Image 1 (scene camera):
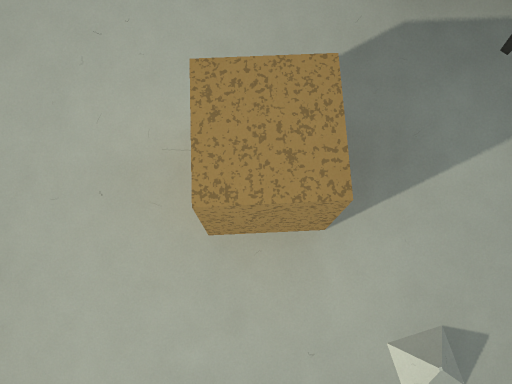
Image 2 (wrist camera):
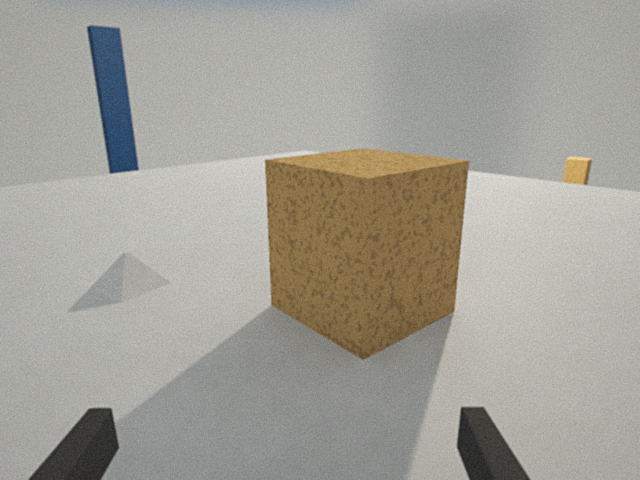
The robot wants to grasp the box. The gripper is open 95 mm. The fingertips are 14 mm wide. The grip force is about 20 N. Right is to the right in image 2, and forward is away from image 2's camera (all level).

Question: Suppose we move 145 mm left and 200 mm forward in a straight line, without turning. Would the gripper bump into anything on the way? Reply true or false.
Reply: false
